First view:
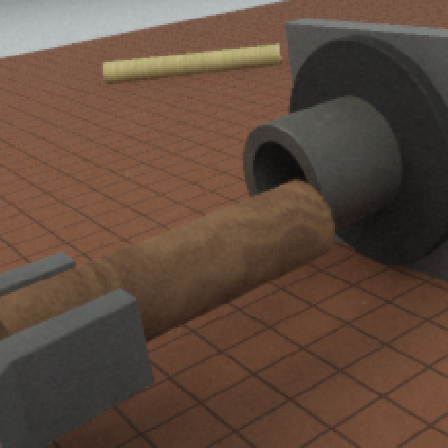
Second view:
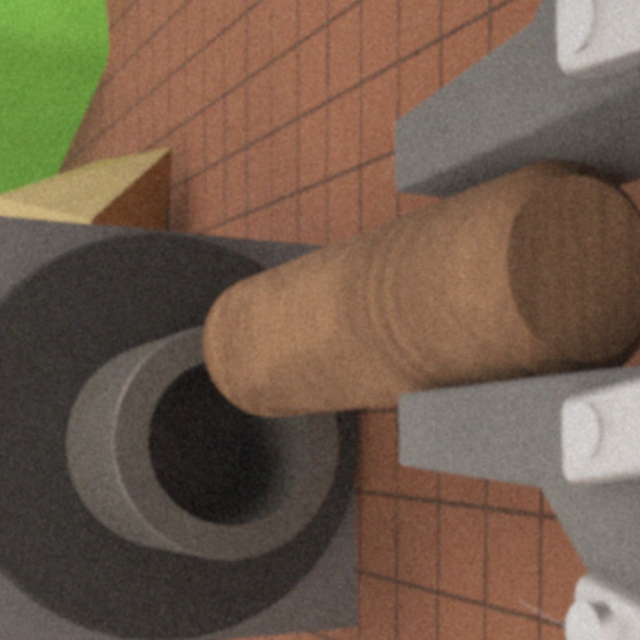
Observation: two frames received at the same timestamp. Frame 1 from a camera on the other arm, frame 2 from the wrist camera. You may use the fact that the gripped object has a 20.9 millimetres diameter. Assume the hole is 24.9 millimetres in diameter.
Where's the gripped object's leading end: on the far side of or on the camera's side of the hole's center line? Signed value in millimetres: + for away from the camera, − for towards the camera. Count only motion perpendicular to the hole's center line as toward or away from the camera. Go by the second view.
7.5
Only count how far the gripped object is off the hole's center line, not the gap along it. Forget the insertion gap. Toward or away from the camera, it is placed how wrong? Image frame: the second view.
Too far away from the camera
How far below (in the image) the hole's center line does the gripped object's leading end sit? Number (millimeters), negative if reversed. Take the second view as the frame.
-12.9
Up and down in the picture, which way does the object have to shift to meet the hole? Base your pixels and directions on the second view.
Down
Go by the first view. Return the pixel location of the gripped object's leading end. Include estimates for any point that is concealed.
(312, 216)
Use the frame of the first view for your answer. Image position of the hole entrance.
(280, 185)
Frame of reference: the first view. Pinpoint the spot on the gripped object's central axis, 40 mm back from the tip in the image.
(179, 275)
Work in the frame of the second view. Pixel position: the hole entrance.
(232, 442)
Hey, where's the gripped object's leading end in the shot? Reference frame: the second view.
(267, 347)
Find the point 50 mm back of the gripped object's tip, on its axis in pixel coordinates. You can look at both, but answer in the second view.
(428, 307)
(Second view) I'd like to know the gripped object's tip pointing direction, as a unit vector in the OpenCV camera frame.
[-0.53, 0.00, 0.85]
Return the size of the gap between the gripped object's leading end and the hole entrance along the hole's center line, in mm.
1.4 mm
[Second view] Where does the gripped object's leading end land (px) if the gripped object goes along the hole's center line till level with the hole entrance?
(264, 348)
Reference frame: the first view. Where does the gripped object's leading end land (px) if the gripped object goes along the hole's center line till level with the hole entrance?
(316, 214)
